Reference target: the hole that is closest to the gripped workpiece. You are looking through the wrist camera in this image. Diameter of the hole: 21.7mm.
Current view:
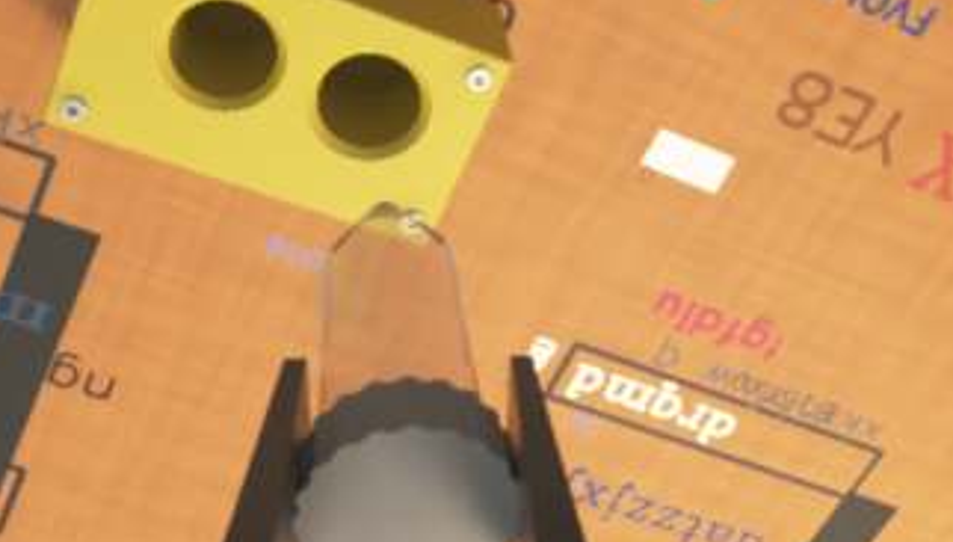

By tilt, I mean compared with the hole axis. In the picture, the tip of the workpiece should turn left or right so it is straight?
right
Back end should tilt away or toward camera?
away
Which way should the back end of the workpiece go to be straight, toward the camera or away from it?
Away from the camera, by 2°.
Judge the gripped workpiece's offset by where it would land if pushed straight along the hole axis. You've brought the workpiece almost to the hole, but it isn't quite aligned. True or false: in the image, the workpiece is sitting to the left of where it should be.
False
